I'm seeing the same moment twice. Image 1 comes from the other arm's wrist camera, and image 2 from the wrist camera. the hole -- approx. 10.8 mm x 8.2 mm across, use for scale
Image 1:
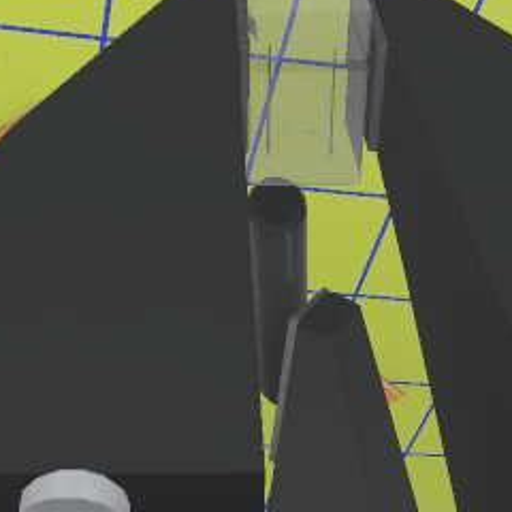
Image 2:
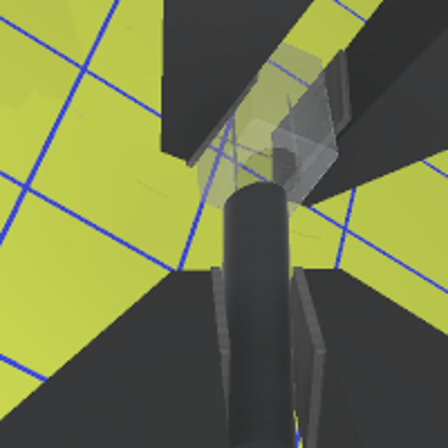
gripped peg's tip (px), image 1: (276, 200)
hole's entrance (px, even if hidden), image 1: (298, 152)
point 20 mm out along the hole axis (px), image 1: (294, 280)
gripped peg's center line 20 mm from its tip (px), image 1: (279, 303)
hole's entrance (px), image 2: (267, 178)
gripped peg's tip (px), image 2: (255, 200)
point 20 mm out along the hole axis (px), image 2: (277, 283)
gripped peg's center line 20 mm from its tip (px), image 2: (256, 332)
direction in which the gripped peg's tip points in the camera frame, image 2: [0.05, -0.86, 0.51]
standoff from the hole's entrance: 7 mm
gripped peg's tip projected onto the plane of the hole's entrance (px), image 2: (252, 168)
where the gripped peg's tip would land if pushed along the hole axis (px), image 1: (277, 155)
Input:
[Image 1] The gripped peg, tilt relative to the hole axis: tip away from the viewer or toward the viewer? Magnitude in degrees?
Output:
11° toward
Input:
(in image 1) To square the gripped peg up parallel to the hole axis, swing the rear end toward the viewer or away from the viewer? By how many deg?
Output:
11° toward
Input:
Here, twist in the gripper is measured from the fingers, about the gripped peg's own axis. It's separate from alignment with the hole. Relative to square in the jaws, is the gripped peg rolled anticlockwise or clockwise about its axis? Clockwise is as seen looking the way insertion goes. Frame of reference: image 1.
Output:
clockwise
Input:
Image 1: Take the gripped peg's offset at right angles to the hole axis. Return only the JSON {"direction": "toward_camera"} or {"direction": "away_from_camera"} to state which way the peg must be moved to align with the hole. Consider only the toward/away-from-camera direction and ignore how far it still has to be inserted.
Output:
{"direction": "away_from_camera"}
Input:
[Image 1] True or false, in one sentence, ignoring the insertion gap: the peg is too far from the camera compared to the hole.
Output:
False, it is not too far from the camera.
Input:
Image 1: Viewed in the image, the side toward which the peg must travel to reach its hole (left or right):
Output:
Right
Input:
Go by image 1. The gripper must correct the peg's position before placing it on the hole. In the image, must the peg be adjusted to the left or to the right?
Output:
To the right
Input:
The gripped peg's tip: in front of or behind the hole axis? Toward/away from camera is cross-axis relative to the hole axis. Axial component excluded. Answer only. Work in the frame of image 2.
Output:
in front
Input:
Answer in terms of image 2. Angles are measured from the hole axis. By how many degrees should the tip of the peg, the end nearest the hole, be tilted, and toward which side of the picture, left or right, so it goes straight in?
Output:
3° to the left
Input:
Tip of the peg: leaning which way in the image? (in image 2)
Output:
Right
